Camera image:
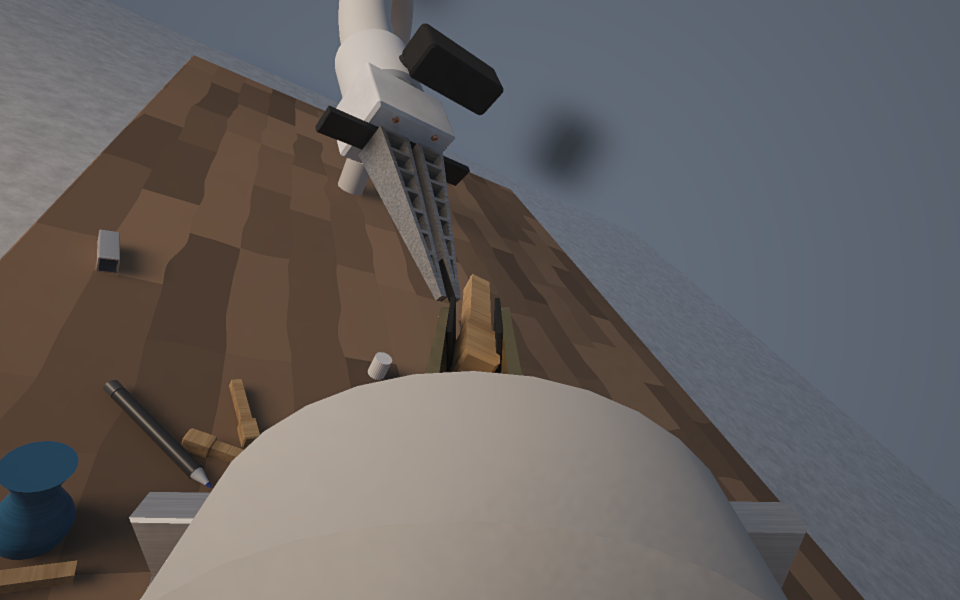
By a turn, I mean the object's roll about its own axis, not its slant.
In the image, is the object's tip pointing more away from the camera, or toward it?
Away
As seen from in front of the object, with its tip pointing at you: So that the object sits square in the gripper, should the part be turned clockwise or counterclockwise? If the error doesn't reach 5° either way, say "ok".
Clockwise
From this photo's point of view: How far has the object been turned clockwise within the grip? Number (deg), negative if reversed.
26
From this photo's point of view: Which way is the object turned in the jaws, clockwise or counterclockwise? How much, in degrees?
26° clockwise
